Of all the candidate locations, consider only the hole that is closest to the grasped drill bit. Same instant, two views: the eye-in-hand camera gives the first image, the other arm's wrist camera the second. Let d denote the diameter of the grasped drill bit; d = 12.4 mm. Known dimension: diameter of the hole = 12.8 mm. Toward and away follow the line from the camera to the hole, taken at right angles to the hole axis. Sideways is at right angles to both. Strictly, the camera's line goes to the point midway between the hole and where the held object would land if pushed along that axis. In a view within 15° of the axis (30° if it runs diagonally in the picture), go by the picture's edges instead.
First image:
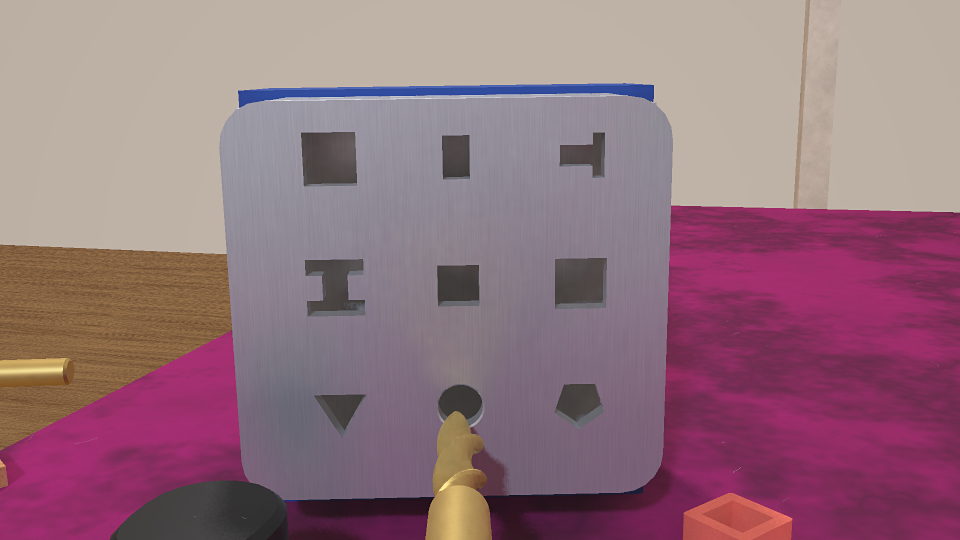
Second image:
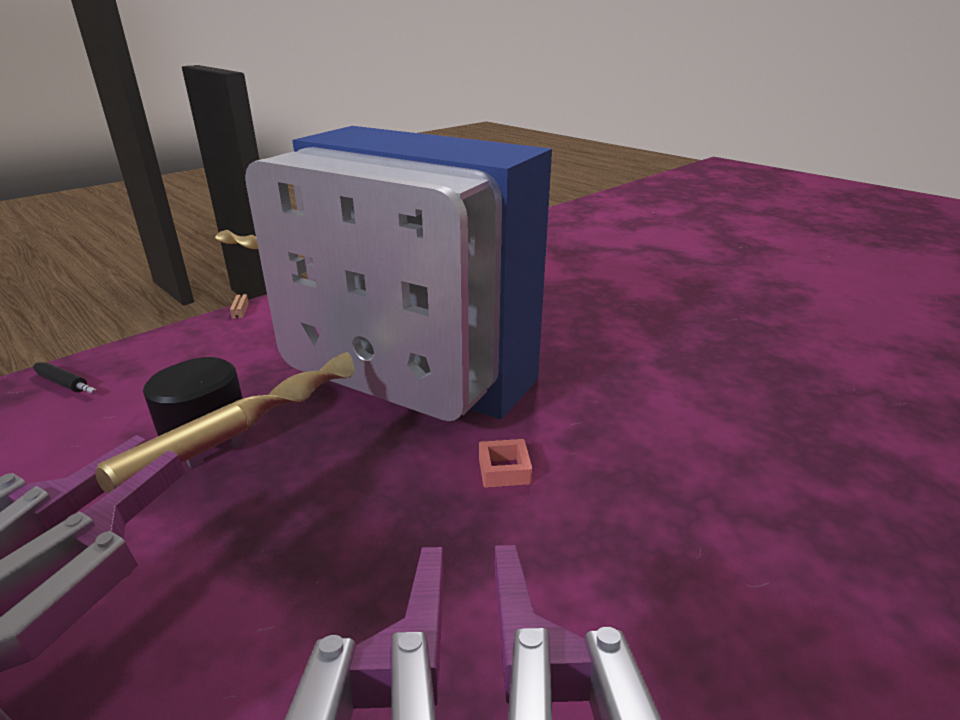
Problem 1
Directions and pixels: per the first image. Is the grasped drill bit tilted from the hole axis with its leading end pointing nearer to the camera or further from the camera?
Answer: Further

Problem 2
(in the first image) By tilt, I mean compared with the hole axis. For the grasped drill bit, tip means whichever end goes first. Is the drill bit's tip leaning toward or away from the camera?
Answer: It's leaning away from the camera.

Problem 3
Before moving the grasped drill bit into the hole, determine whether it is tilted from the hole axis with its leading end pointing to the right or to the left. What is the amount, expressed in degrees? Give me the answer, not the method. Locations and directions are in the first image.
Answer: 1° right

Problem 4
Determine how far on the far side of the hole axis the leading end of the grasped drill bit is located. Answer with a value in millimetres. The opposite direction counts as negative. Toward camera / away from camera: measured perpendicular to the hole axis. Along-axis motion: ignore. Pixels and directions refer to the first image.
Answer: 3.3

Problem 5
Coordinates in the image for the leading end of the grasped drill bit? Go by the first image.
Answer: [460, 432]

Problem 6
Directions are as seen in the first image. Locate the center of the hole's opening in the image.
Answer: [460, 406]

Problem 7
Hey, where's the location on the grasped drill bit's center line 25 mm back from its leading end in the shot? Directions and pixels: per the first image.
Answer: [460, 457]

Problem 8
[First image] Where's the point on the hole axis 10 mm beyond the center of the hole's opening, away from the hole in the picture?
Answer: [460, 419]

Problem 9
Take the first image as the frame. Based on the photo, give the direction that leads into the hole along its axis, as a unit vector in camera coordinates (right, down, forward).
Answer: [-0.02, -0.21, 0.98]

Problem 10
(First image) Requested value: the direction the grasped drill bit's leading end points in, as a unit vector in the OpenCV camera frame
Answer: [-0.01, -0.07, 1.00]

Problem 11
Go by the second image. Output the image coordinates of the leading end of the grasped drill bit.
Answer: [349, 363]

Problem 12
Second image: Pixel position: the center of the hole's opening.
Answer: [363, 348]

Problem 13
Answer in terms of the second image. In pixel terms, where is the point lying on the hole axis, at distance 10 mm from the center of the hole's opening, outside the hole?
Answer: [350, 357]

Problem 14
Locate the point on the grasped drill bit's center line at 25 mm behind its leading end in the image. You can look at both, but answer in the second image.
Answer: [313, 381]

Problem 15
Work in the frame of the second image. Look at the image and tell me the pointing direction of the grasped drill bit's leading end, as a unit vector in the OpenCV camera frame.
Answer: [0.50, -0.32, 0.81]

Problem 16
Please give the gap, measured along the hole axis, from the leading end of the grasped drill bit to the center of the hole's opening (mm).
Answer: 11.0

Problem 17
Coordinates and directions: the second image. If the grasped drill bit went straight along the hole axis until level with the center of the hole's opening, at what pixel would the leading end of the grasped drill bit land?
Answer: [363, 354]

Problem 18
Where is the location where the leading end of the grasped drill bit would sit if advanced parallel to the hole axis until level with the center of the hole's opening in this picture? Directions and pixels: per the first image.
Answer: [460, 417]
